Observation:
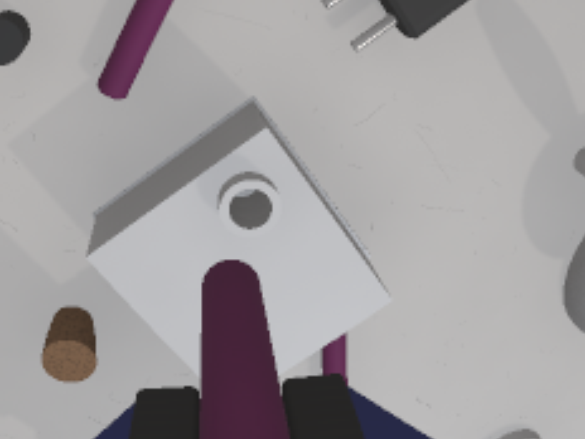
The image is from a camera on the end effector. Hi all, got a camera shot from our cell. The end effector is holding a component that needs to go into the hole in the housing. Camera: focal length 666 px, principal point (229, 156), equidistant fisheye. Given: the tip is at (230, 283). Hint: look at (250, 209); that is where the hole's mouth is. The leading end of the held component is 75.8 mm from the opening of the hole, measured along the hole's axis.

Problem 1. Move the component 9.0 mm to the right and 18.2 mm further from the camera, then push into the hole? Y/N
No. Tilt the component's tail end 7 degrees further from the camera, pivoting on its tip. Then make that move, and slide it straight in.
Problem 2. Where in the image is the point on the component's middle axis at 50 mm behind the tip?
(243, 431)
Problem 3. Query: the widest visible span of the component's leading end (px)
44 px
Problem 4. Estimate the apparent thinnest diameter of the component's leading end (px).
40 px
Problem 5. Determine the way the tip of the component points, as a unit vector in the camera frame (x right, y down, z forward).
[-0.03, -0.21, 0.98]
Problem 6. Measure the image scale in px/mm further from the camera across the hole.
2.9
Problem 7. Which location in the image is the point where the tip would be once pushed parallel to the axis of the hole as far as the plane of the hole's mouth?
(209, 162)
